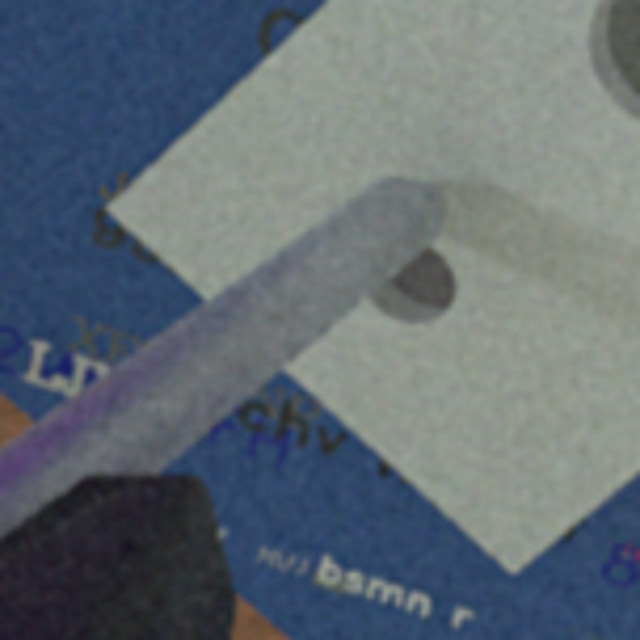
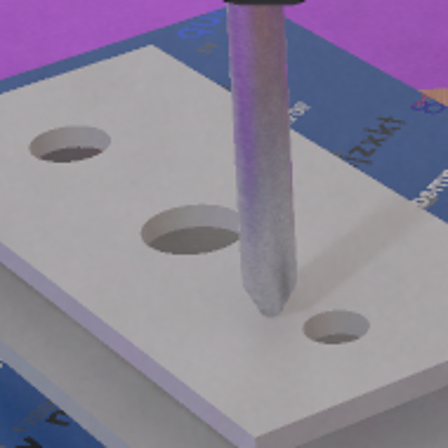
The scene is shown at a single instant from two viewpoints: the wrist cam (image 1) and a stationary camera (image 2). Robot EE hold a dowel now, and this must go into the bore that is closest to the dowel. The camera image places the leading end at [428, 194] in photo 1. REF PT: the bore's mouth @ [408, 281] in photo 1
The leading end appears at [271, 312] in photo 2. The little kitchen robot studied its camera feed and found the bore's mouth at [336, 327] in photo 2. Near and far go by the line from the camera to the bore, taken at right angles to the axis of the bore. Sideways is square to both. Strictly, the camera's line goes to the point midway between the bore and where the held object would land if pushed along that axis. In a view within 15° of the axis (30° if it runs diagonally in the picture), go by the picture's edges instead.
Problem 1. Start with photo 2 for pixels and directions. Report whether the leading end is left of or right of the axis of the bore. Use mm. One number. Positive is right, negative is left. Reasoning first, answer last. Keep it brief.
Leading end at [271, 312], bore at [336, 327]
Gap along the axis ≈ 0.2 mm
Pushed straight in, it lands at [271, 314]
Its miss has a component of 63.6 px left
Scale that way ≈ 10.1 px/mm
Offset = 63.6 / 10.1 = 6.3 mm
Final answer: -6.3
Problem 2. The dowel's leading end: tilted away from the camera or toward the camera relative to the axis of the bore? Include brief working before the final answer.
Leading end at [271, 312]
30 mm back along its center line: [256, 30]
If it were straight, that would be at [247, 38]
The difference has a component of 6.9 px away from the camera
At about 4.21 px/mm, that's 6.9 / 4.21 = 1.6 mm
Its tail end leans asin(1.6 / 30) = 3° that way, so its leading end points toward the camera
Final answer: Toward
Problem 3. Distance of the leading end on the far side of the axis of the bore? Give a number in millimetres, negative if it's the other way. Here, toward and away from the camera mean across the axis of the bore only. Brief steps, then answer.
Photo 2: leading end at [271, 312], bore at [336, 327]
Photo 1: leading end at [428, 194], bore at [408, 281]
Let g be the gap along the axis, d the offset away from photo 2's camera, and s the offset to the right in photo 2
s ≈ -6.3 mm
In photo 2 it looks 1.9 mm out along the axis: 0.87 g + 0.49 d + 0.01 s = 1.9
In photo 1 it looks -4.5 mm out along the axis: 0.64 g - 0.68 d + 0.34 s = -4.5
Solving: g = 0.2 mm, d = 3.7 mm
Final answer: 3.7
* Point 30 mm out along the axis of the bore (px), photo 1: [62, 534]
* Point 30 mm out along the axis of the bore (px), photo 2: [314, 49]
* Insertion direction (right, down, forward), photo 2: [0.09, 0.93, 0.35]
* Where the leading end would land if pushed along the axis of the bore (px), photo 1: [429, 193]
